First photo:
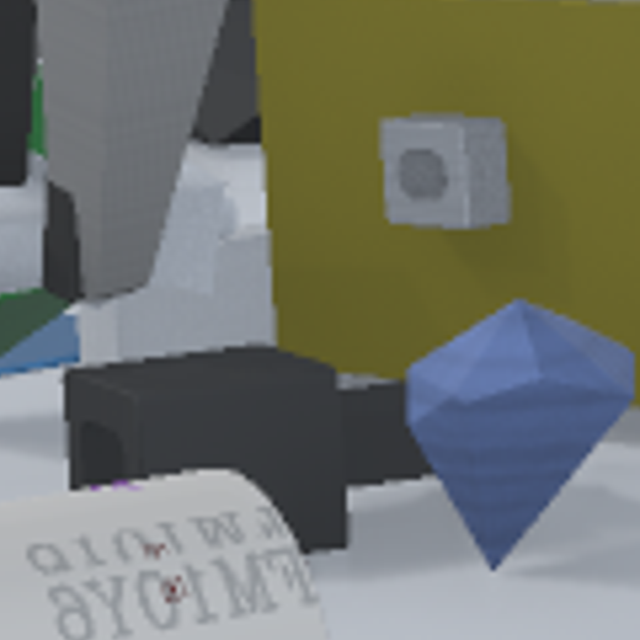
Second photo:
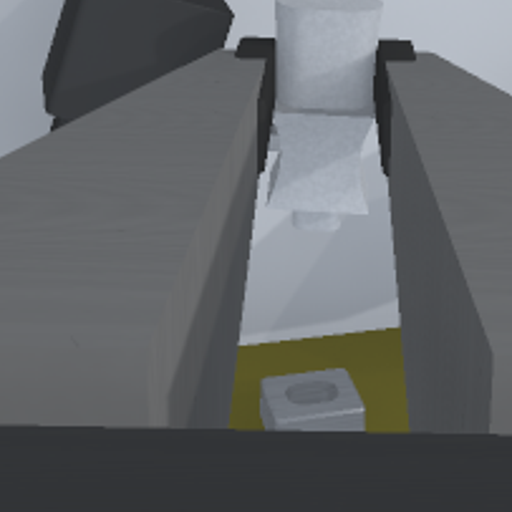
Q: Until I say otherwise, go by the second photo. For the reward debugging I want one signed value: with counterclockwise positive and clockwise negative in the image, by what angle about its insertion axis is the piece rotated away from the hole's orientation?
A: -15°

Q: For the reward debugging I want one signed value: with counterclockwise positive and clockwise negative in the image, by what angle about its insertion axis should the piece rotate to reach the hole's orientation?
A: 15°
